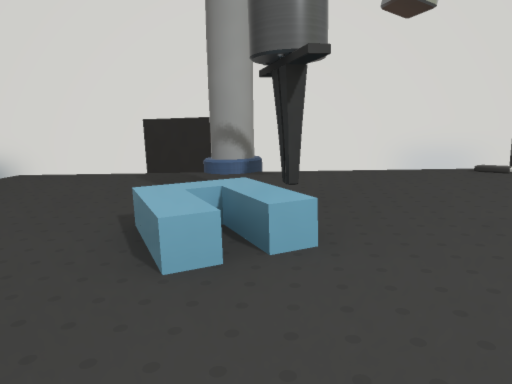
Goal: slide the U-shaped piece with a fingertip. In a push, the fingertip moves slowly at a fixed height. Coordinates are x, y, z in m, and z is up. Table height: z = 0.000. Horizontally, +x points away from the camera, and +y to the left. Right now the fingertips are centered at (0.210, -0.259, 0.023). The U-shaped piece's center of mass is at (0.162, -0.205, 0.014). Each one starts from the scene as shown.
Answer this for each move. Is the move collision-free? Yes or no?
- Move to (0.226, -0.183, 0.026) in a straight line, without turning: No
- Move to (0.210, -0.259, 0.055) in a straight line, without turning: Yes
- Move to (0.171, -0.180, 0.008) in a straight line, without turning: No
